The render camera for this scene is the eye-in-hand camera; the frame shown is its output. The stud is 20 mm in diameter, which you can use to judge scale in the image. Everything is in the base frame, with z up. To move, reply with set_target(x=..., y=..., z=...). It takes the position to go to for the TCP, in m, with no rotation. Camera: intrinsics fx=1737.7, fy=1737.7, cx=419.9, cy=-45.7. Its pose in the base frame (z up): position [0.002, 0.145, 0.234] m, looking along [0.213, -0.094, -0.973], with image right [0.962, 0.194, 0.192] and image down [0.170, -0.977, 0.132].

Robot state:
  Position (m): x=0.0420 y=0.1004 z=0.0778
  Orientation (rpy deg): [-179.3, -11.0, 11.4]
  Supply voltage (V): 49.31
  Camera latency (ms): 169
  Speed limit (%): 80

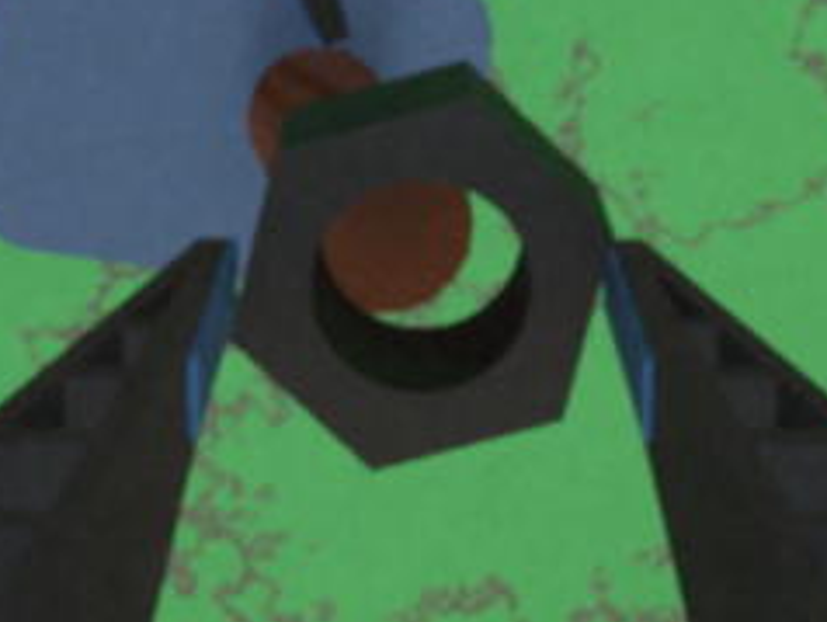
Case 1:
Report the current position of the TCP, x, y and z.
x=0.0420 y=0.1004 z=0.0778
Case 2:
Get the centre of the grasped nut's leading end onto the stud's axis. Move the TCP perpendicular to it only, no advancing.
set_target(x=0.0407, y=0.0976, z=0.0778)
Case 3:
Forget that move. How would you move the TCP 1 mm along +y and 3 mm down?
set_target(x=0.0420, y=0.1014, z=0.0748)
